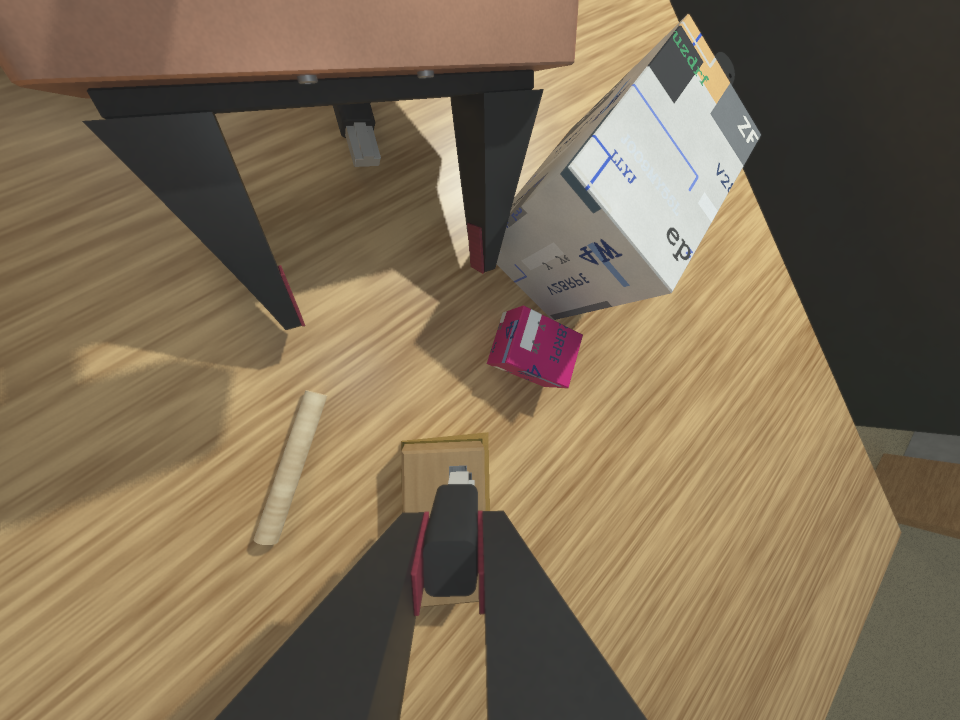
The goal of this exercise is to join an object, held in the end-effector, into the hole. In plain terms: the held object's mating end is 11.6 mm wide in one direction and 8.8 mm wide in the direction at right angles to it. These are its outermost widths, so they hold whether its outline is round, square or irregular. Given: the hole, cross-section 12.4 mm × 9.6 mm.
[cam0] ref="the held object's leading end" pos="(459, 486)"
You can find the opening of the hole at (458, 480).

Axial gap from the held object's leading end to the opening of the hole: 25 mm
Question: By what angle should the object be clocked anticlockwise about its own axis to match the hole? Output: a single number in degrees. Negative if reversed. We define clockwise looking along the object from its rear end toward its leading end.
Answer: 0
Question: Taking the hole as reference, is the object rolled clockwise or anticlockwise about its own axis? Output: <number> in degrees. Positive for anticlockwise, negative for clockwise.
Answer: 0
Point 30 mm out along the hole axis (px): (462, 506)
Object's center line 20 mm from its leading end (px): (456, 512)
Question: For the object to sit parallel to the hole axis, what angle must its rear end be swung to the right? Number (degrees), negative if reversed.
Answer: 7
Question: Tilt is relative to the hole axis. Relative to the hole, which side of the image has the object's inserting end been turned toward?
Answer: Right
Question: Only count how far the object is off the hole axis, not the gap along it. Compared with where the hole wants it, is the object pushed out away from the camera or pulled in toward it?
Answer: Pulled in
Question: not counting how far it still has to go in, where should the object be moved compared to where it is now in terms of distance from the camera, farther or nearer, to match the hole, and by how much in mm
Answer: farther, 5 mm
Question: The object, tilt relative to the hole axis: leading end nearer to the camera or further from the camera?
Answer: Nearer
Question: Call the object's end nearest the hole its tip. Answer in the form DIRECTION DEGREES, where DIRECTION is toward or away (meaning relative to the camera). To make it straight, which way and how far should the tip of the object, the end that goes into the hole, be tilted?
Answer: away 4
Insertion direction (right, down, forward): [-0.12, 0.03, 0.99]
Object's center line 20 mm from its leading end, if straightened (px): (463, 507)
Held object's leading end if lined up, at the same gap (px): (461, 501)
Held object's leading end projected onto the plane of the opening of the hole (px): (456, 468)
